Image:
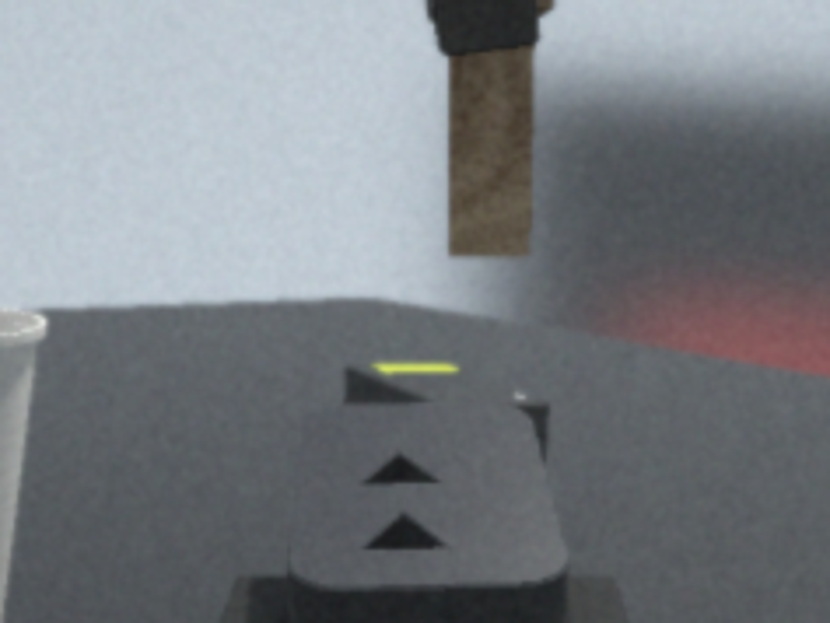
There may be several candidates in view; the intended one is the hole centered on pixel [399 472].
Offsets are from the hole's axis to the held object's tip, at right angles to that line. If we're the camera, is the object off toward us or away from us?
toward us
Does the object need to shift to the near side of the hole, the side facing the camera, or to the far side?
far
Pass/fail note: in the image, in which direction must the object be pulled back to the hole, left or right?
Left
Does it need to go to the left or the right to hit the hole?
left
